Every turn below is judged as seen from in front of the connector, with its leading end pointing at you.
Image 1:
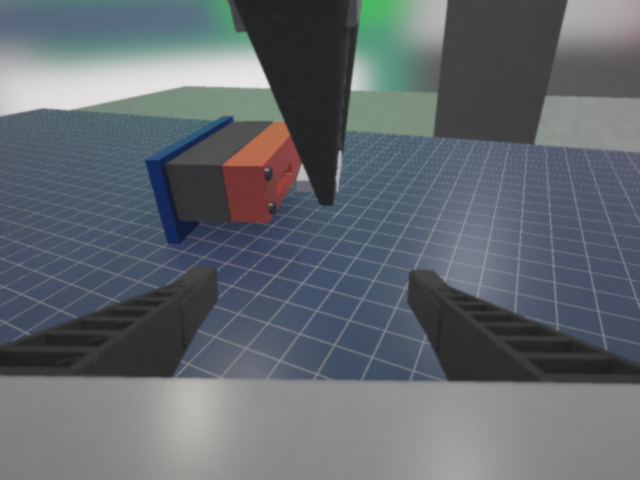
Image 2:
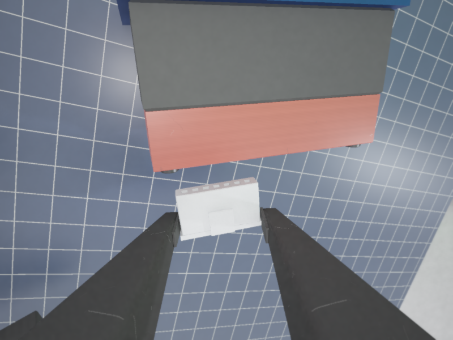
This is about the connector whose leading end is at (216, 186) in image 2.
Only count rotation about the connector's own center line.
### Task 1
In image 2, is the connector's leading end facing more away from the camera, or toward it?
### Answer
toward
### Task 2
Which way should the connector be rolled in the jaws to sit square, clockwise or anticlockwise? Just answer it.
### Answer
clockwise
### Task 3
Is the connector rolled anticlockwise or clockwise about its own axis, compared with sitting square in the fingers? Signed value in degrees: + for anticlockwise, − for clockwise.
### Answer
+10
